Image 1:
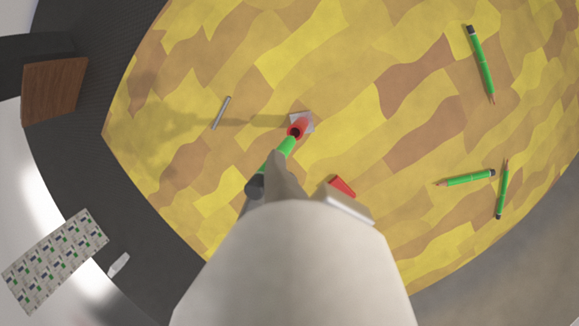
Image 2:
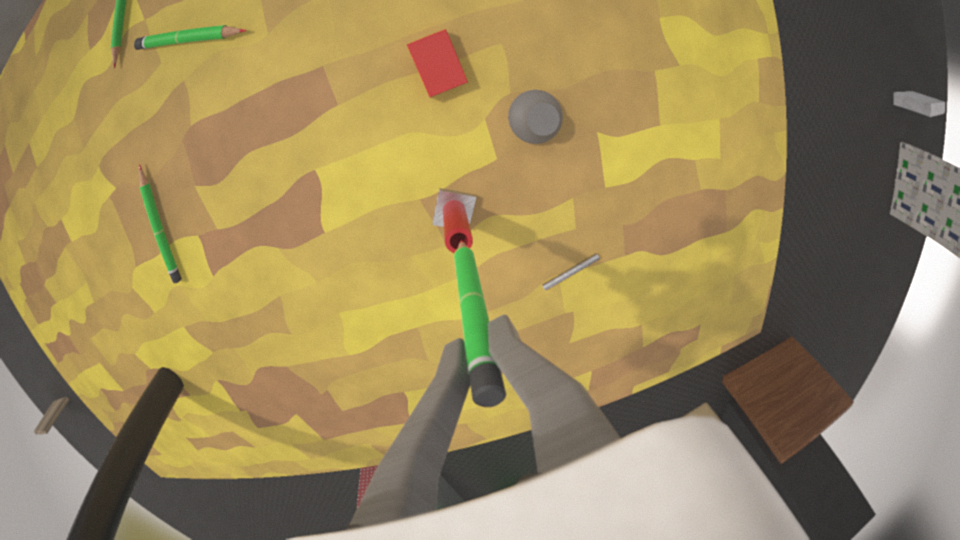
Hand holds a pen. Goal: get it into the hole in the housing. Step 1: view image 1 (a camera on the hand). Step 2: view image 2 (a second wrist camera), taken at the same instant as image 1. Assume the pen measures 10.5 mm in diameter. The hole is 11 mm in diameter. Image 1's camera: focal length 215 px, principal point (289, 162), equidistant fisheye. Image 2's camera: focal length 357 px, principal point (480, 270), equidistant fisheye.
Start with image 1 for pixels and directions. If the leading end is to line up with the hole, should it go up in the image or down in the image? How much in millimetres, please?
Up, 2.5 mm
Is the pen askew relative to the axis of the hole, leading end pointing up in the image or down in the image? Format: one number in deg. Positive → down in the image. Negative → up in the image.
0
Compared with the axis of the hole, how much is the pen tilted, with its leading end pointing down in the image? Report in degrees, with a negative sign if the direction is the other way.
0
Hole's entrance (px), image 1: (294, 132)
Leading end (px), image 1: (293, 136)
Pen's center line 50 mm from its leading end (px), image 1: (282, 151)
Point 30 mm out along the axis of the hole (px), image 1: (288, 140)
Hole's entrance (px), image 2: (458, 241)
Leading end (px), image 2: (461, 241)
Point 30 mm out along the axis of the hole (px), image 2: (462, 265)
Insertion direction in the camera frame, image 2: [-0.12, -0.48, 0.87]
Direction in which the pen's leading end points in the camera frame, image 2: [-0.12, -0.48, 0.87]
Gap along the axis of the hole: 5.1 mm
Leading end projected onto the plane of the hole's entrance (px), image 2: (460, 237)
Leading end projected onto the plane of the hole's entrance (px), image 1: (294, 135)
